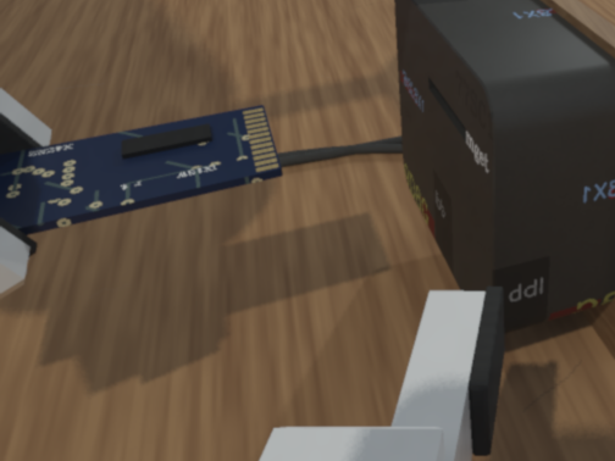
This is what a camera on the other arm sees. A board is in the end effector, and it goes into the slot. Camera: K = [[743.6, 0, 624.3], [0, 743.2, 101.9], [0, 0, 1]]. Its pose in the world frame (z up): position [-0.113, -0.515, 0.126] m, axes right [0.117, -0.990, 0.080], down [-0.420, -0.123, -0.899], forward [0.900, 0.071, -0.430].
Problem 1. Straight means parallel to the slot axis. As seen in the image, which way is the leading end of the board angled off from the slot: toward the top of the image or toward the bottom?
top

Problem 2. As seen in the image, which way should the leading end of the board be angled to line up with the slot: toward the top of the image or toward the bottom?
bottom

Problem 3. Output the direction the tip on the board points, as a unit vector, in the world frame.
[0.59, -0.80, 0.06]

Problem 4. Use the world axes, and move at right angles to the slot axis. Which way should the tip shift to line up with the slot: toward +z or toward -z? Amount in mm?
+z, 0.8 mm

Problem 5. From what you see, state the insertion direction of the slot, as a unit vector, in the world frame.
[0.58, -0.81, 0.00]

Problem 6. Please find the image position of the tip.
(272, 138)

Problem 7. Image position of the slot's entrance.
(446, 107)

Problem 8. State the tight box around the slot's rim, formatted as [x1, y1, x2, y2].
[428, 76, 465, 142]

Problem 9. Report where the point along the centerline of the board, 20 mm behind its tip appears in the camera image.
(151, 163)

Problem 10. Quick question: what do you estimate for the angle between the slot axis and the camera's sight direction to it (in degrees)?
76 degrees

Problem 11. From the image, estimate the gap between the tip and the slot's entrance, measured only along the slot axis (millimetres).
33.7 mm

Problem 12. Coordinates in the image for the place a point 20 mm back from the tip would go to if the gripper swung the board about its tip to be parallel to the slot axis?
(150, 156)

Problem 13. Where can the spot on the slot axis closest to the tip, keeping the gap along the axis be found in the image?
(272, 133)
